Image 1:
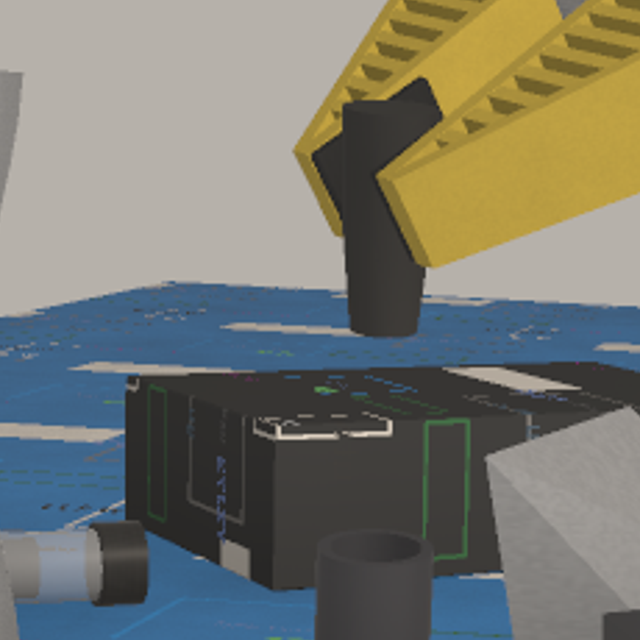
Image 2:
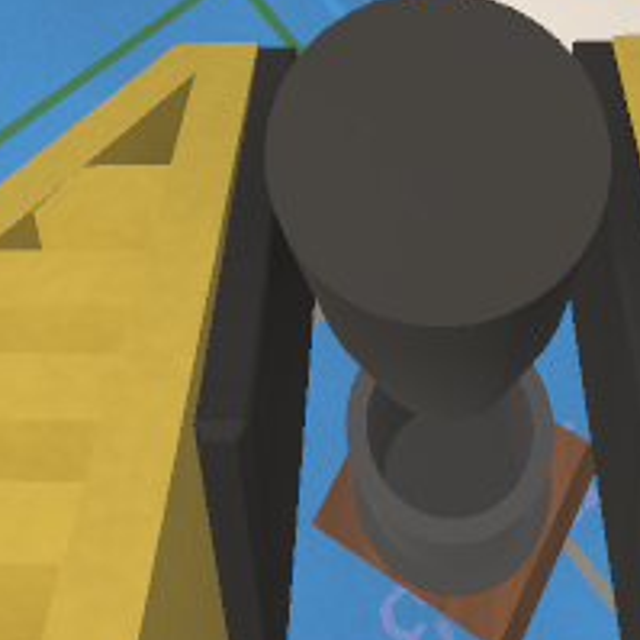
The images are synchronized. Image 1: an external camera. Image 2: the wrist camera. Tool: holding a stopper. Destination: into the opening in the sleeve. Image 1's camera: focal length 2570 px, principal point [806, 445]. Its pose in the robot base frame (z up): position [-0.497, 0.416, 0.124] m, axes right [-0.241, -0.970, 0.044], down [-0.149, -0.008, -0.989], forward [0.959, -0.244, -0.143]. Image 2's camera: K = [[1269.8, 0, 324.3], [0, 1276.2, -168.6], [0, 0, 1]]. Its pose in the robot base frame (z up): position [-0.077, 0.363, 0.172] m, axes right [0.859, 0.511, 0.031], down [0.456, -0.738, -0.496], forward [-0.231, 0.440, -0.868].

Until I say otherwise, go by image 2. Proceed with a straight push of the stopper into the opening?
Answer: Yes. It's lined up and straight, so slide it straight in.
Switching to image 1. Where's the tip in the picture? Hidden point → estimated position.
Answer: [383, 330]
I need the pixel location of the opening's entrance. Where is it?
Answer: [375, 547]
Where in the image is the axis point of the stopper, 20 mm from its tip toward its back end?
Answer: [387, 209]
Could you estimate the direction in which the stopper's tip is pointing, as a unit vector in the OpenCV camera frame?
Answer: [-0.08, 0.96, 0.27]
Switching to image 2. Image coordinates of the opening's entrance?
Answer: [449, 424]
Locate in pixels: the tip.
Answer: [444, 333]
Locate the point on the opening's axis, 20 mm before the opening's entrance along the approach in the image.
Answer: [447, 382]
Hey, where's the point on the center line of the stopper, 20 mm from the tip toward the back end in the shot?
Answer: [440, 250]
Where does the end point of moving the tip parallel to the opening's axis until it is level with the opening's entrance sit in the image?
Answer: [447, 425]
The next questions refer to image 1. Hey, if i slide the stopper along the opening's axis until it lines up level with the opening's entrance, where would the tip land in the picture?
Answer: [376, 547]
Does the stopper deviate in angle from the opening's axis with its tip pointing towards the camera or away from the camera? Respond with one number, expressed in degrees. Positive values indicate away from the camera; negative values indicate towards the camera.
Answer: 0
